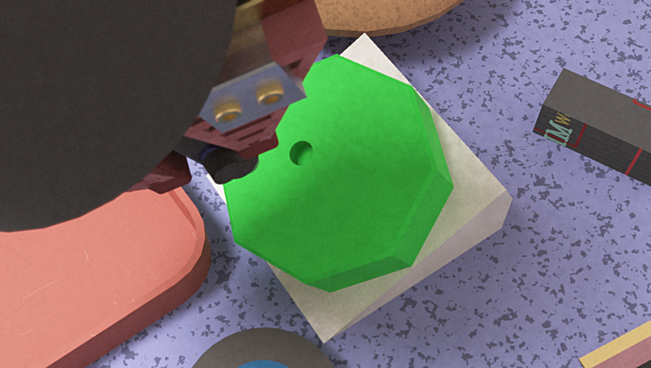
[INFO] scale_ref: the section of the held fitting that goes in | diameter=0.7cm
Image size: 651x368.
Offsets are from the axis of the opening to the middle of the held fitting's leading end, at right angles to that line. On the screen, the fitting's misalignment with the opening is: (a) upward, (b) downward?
(b) downward
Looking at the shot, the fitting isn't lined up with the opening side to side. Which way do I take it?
Right
